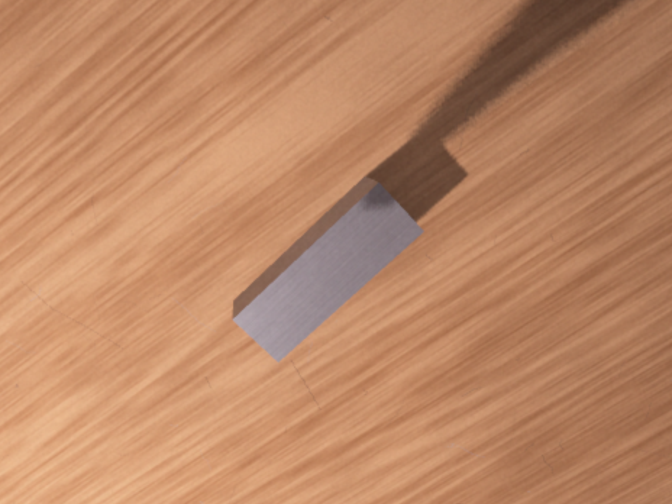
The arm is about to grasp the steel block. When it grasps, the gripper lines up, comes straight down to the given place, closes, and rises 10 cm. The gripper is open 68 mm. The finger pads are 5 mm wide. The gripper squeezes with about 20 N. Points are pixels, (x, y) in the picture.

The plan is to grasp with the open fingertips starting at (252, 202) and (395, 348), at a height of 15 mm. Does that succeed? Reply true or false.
true
